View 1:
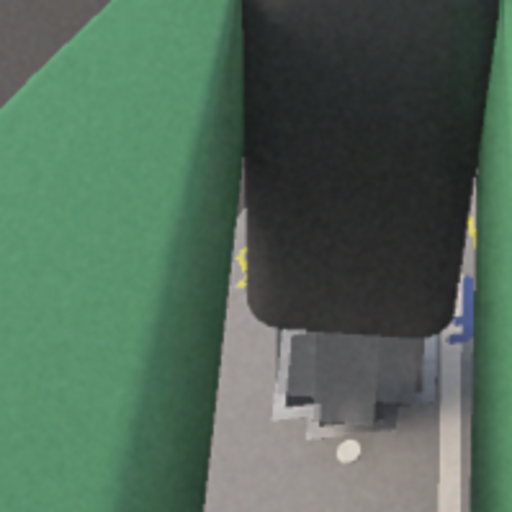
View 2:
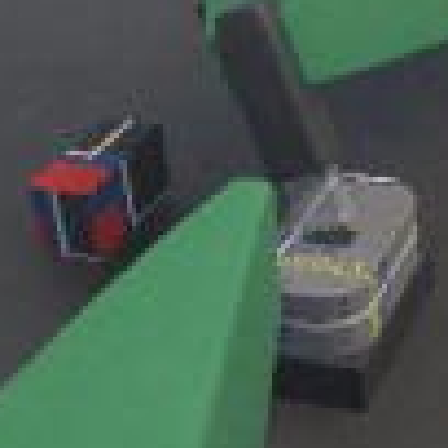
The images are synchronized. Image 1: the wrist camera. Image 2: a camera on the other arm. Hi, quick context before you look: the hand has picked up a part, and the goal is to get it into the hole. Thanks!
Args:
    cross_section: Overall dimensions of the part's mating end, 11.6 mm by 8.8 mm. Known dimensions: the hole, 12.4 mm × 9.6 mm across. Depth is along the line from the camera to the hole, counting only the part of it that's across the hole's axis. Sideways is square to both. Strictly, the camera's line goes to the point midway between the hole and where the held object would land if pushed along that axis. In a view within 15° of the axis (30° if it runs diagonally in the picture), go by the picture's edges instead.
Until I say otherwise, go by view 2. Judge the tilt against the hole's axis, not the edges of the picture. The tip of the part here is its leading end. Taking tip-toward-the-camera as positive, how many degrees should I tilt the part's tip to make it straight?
-11.5 degrees

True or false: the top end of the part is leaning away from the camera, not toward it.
True

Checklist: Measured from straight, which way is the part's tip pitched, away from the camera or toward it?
The tip is pitched 11.5° toward the camera.

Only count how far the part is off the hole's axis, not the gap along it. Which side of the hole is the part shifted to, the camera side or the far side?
The far side, 1.5 mm.

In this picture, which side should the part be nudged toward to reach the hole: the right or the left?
It should be nudged toward the left.

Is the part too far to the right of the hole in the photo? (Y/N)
Y

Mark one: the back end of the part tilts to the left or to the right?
left

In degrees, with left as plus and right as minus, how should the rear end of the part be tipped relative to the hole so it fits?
-15.7°
